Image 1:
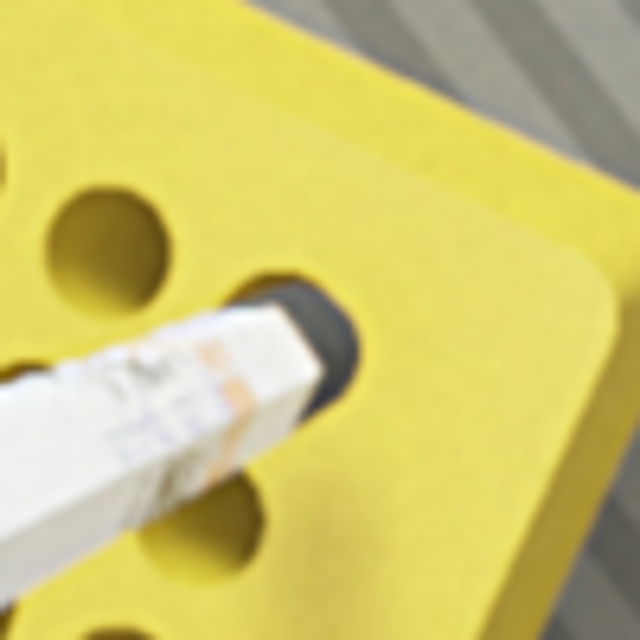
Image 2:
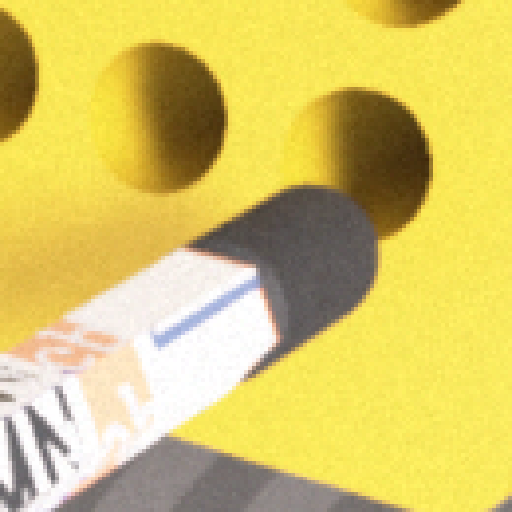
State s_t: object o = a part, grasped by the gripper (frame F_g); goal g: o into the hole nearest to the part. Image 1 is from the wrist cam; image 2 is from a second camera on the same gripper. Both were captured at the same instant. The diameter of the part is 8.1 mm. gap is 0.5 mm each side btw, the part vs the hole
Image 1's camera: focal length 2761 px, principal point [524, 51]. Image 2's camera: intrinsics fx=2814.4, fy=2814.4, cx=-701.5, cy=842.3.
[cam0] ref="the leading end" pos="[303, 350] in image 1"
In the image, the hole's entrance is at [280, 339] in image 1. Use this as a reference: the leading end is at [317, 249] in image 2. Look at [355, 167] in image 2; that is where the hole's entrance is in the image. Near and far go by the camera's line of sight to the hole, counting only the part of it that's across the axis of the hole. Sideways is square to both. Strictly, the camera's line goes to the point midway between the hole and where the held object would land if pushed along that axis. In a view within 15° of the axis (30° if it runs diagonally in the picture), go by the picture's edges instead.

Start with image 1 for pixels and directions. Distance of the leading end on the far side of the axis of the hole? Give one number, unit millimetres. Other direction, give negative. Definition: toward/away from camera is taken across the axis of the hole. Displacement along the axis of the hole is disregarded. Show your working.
Image 1: leading end at [303, 350], hole at [280, 339]
Image 2: leading end at [317, 249], hole at [355, 167]
Let g be the gap along the axis, d the offset away from image 1's camera, and s the offset downward in image 1
s ≈ 1.1 mm
In image 1 it looks -1.1 mm out along the axis: 0.3 g + 0.95 d - 0.01 s = -1.1
In image 2 it looks 3.6 mm out along the axis: 0.45 g + 0.11 d + 0.88 s = 3.6
Solving: g = 6.6 mm, d = -3.2 mm
So: -3.2
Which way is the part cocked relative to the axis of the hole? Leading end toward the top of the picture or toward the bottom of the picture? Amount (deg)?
1° up
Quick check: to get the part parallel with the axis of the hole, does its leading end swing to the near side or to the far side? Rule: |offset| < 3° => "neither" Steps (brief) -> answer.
Leading end at [303, 350]
30 mm back along its center line: [164, 415]
If it were straight, that would be at [139, 413]
The difference has a component of 22.4 px to the near side
At about 18.99 px/mm, that's 22.4 / 18.99 = 1.2 mm
Its rear end leans asin(1.2 / 30) = 2° that way, so its leading end points to the far side
So: neither
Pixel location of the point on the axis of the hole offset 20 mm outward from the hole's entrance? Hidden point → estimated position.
[179, 375]
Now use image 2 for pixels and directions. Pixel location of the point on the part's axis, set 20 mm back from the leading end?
[146, 357]
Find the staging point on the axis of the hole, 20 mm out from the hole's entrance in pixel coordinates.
[187, 249]
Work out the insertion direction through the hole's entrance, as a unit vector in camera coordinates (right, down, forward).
[0.68, -0.37, 0.63]
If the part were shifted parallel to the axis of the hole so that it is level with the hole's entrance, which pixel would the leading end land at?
[368, 223]
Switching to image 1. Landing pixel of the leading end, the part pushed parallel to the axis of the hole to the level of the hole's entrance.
[331, 339]
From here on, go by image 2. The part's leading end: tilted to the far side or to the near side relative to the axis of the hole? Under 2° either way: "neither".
neither
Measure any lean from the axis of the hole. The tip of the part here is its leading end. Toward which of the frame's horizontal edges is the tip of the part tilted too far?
Toward the top edge
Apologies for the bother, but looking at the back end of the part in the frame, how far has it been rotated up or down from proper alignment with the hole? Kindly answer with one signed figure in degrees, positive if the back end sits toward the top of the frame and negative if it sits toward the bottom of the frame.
-2°
